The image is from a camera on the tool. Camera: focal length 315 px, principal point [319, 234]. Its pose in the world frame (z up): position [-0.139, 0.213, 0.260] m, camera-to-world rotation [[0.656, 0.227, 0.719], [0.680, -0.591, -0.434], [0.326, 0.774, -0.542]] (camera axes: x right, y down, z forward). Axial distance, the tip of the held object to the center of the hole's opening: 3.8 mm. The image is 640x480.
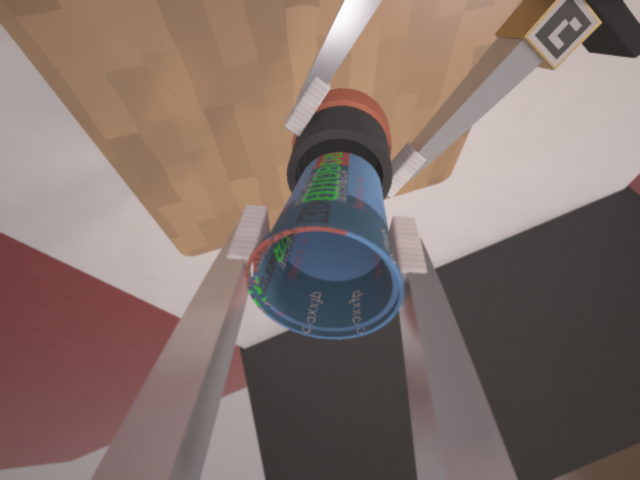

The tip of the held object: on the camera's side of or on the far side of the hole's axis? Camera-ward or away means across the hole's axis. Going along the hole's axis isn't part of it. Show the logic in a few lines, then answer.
Tip at [339, 190], hole at [338, 179]
Gap along the axis ≈ 3.8 mm
Pushed straight in, it lands at [340, 185]
Its miss has a component of 5.5 px away from the camera
Scale that way ≈ 2.17 px/mm
Offset = 5.5 / 2.17 = 2.5 mm
So: far side
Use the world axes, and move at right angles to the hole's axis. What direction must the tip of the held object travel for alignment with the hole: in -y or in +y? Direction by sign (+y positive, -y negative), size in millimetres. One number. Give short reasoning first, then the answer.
Move right ≈ -0.7 mm, along [0.63, 0.66, 0.41]
Move away from the camera ≈ -2.5 mm, along [0.64, -0.74, 0.20]
y: -0.7 × 0.66 + -2.5 × -0.74 = 1.4 mm
So: 1.4
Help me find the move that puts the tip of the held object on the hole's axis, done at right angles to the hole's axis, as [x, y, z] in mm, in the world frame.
[-2.1, 1.4, -0.8]
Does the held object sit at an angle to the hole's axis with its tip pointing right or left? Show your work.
Tip at [339, 190]
50 mm back along its center line: [323, 285]
If it were straight, that would be at [332, 297]
The difference has a component of 10.1 px left
At about 3.78 px/mm, that's 10.1 / 3.78 = 2.7 mm
Its tail end leans asin(2.7 / 50) = 3° that way, so its tip points right
So: right
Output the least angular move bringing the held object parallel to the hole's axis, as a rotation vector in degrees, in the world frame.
[1, 6, 2]
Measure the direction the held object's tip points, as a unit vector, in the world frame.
[0.52, 0.11, -0.85]
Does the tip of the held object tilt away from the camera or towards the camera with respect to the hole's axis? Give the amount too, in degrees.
5 degrees away
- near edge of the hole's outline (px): [341, 138]
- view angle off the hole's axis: 33 degrees
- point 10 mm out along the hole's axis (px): [337, 194]
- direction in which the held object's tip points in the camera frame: [0.14, -0.60, 0.79]
